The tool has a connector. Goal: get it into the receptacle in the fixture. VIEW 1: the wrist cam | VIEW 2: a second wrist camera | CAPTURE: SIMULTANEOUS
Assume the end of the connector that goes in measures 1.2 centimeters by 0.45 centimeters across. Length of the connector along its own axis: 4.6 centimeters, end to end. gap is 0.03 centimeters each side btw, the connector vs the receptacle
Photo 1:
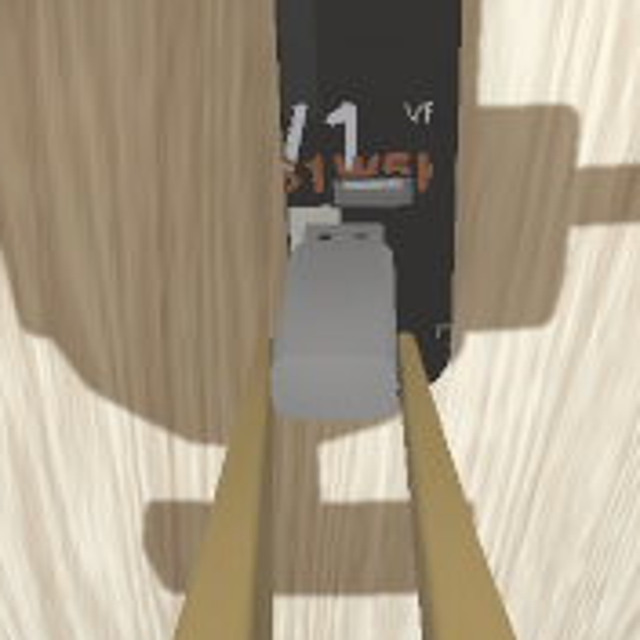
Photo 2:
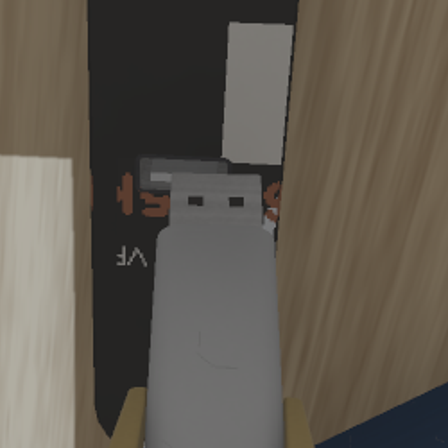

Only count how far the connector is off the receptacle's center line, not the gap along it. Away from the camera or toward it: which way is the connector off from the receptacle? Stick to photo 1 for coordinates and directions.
away
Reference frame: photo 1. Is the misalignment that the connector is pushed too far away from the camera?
Yes
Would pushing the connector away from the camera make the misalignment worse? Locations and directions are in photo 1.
Yes
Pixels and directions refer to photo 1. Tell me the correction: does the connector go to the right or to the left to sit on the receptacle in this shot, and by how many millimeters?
To the right, 5 millimeters
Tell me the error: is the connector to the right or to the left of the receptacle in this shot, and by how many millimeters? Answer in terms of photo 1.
To the left, 5 millimeters
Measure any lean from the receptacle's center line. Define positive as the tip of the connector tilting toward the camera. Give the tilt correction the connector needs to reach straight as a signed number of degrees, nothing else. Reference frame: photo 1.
13
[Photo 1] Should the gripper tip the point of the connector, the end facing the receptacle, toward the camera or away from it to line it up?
Toward the camera
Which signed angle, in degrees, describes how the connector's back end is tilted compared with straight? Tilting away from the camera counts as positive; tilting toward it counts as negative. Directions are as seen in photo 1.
-13°
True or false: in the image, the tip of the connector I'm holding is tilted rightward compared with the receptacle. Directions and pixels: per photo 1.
True
